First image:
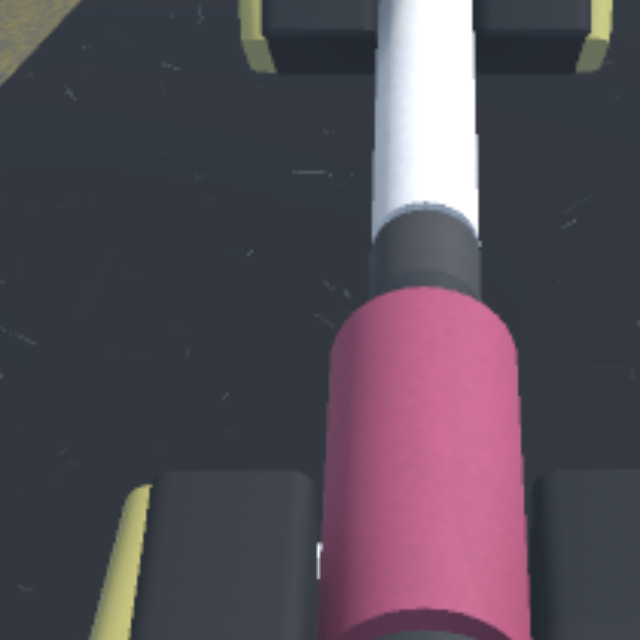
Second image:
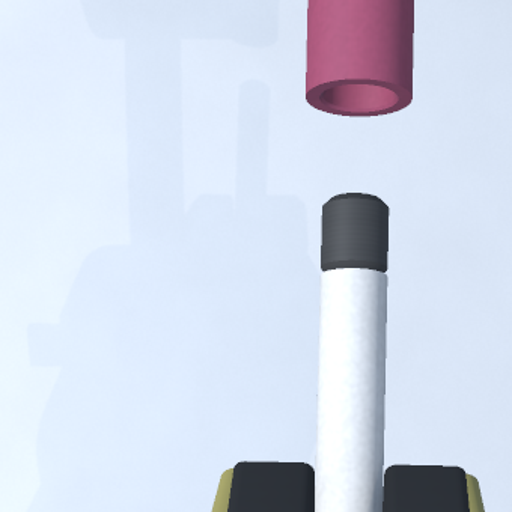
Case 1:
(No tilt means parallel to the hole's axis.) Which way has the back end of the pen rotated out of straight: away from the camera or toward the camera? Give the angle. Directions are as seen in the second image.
Toward the camera, 2.2°
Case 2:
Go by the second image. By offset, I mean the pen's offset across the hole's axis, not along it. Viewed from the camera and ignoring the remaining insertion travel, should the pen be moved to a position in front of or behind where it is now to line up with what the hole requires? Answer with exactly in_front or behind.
in_front
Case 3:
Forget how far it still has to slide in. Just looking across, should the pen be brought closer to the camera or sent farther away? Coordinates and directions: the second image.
closer
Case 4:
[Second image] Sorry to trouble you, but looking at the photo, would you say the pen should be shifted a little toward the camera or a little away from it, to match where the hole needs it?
toward
